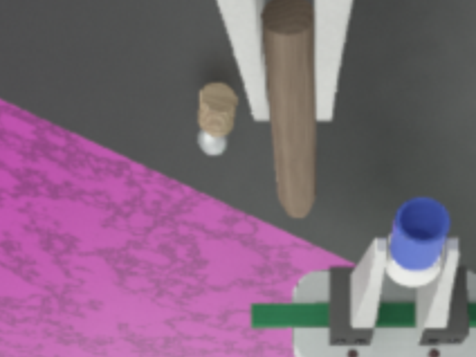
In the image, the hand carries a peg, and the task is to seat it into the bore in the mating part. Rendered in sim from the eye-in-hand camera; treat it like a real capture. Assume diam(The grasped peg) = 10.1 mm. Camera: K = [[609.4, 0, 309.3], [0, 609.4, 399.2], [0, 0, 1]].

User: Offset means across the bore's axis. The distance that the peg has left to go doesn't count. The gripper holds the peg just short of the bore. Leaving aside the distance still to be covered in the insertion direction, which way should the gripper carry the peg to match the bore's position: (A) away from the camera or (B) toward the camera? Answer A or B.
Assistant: A

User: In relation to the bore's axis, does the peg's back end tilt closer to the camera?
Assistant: No

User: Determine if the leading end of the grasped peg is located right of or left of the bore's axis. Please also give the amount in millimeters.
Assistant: 35.1 mm left

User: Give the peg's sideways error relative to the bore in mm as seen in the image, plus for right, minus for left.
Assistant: -35.1 mm

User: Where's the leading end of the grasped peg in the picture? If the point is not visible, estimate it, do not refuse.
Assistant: x=297, y=207

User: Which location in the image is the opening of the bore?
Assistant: x=422, y=220

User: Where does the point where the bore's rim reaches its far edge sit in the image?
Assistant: x=423, y=200

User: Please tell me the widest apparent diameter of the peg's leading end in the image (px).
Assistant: 24

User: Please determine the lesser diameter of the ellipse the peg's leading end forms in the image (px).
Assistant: 20

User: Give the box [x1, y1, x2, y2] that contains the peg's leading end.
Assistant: [285, 197, 309, 218]

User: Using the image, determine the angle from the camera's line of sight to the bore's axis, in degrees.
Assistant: 34

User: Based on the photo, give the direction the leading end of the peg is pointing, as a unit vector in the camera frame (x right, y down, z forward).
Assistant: [0.01, 0.33, 0.94]

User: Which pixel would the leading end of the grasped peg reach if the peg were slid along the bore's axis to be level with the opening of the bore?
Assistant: x=299, y=229

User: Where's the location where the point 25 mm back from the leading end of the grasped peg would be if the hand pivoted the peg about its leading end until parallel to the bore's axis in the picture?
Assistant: x=292, y=145
